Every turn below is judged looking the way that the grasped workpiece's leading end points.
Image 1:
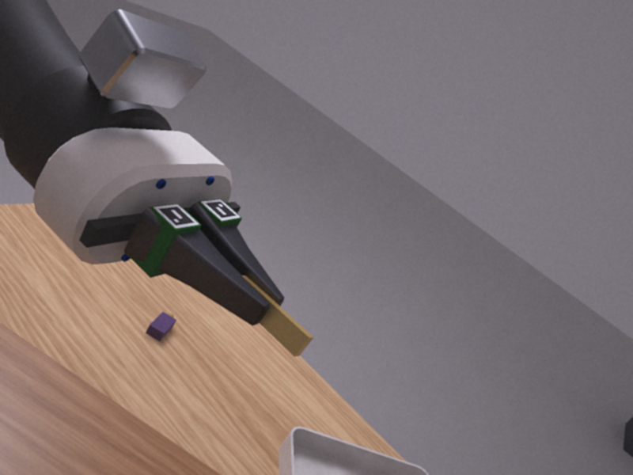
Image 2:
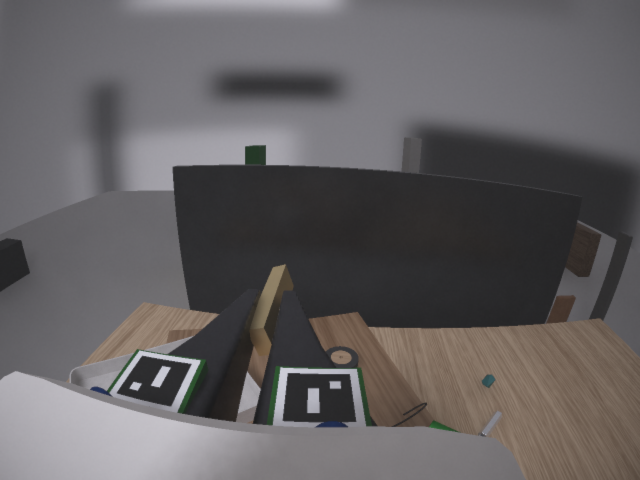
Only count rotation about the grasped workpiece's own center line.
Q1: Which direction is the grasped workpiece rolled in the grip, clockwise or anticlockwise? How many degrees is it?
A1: Anticlockwise, 18°
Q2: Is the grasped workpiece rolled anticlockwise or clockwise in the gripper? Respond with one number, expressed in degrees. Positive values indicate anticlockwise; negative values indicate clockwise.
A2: 18
